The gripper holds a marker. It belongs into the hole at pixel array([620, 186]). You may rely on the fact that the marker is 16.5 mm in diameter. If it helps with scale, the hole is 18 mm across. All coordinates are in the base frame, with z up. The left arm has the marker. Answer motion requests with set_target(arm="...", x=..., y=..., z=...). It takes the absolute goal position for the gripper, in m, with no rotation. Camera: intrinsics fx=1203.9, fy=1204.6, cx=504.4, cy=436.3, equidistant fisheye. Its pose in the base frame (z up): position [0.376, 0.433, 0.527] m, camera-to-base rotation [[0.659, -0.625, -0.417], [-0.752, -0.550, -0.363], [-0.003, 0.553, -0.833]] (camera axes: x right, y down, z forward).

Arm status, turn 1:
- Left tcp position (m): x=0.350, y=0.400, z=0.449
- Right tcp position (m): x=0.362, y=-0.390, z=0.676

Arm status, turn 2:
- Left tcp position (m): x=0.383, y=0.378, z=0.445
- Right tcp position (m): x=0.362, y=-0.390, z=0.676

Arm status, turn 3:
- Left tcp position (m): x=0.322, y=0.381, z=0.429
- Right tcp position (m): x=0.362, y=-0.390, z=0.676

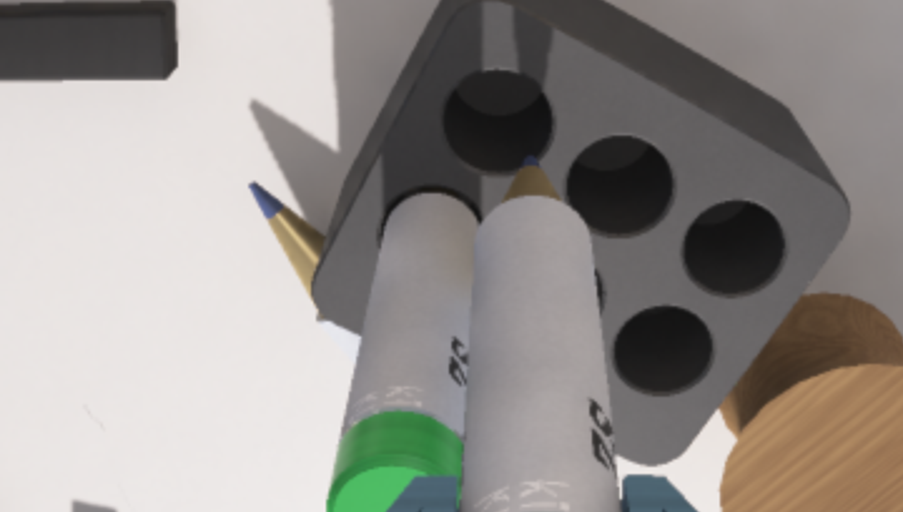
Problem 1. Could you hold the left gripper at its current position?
set_target(arm="left", x=0.322, y=0.381, z=0.429)

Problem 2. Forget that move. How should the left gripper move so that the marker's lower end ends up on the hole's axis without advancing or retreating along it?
set_target(arm="left", x=0.328, y=0.366, z=0.429)
